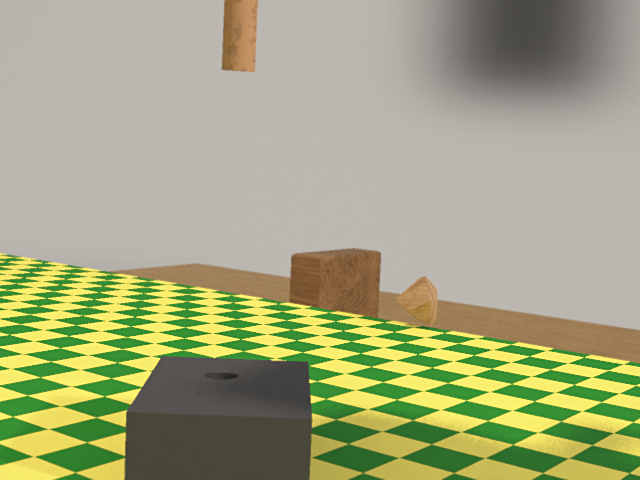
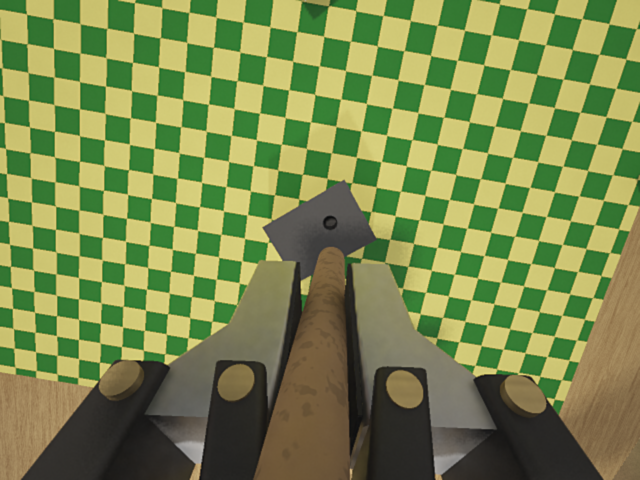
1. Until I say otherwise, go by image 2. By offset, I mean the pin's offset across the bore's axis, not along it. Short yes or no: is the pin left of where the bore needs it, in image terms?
Yes
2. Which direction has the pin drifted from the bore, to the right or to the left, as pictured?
It has drifted to the left.
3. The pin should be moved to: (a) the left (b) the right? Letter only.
b
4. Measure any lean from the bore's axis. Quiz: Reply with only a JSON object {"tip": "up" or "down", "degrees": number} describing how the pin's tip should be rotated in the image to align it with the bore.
{"tip": "down", "degrees": 2}
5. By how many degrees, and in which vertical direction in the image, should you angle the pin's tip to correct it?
2° down
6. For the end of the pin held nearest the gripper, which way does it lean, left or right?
left
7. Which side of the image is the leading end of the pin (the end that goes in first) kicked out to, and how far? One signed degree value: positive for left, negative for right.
-3°
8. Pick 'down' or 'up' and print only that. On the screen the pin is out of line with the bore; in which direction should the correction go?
up
